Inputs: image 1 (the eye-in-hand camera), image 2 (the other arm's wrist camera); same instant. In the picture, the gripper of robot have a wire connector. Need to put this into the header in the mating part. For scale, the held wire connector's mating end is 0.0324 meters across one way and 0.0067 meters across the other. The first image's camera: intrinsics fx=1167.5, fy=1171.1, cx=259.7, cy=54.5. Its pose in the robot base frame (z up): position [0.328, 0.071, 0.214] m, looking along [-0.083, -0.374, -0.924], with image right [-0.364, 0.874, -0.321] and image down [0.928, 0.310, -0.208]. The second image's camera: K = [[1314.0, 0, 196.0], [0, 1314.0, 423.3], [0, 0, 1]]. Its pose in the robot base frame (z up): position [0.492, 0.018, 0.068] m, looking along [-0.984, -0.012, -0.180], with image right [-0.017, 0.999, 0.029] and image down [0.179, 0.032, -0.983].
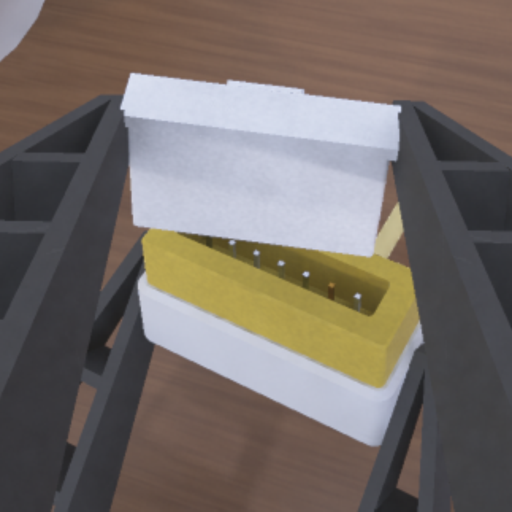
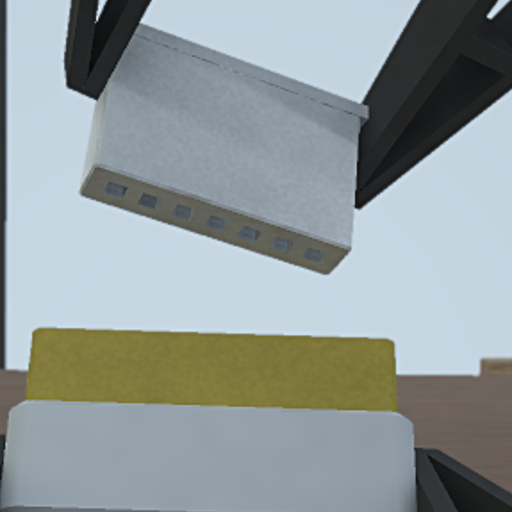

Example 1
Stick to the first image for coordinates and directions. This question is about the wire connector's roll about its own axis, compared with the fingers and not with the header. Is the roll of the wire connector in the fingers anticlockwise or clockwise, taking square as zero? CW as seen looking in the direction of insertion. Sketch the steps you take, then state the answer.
Across its leading end, its midline runs from (137, 207) to (374, 238)
Square in the fingers, that would run from (135, 218) to (374, 226)
So it's rolled about 7° clockwise
Answer: clockwise

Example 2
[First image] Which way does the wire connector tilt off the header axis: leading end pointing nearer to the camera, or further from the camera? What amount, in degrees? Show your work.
If it were straight, the wire connector would be seen about 40° from end-on
It's seen about 37° from end-on
Its rear end leans 40 - 37 = 3° nearer to the camera, so its leading end points further from the camera
Answer: further, 3°

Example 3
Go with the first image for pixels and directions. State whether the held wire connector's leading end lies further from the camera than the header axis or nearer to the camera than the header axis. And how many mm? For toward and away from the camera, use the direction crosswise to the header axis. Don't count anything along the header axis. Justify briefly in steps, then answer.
The first image: leading end at (255, 222), header at (281, 256)
The second image: leading end at (216, 223), header at (212, 365)
Let g be the gap along the axis, d the offset away from the first image's camera, and s the offset to the right in the first image
s ≈ -3.6 mm
In the first image it looks 4.6 mm out along the axis: 0.63 g + 0.78 d + 0.01 s = 4.6
In the second image it looks 16.6 mm out along the axis: 0.85 g - 0.46 d - 0.26 s = 16.6
Solving: g = 15.1 mm, d = -6.2 mm
Answer: nearer, 6.2 mm

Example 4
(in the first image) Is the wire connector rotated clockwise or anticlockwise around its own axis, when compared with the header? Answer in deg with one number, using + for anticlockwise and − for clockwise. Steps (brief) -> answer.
Across its leading end, its midline runs from (137, 207) to (374, 238)
Matched to the header, that would run from (154, 175) to (363, 273)
So it's rolled about 21° anticlockwise
Answer: 21

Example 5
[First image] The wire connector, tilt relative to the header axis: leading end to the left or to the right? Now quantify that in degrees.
left, 3°

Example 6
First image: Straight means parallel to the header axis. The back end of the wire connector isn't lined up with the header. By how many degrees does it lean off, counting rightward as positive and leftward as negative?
+3°

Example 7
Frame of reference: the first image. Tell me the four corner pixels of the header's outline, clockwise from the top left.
(198, 201), (392, 282), (371, 317), (174, 232)

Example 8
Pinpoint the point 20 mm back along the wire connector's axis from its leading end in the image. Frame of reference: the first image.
(260, 122)

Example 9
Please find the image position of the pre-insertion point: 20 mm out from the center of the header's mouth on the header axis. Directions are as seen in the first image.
(280, 163)

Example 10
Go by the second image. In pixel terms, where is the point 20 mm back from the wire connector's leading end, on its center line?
(232, 93)

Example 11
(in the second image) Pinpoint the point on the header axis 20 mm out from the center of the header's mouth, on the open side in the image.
(216, 227)

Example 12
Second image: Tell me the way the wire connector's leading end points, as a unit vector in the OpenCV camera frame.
[-0.11, 0.88, -0.47]

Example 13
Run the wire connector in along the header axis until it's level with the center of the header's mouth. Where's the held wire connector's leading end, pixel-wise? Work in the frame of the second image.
(213, 332)

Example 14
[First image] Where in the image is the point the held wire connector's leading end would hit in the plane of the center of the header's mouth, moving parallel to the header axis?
(257, 291)
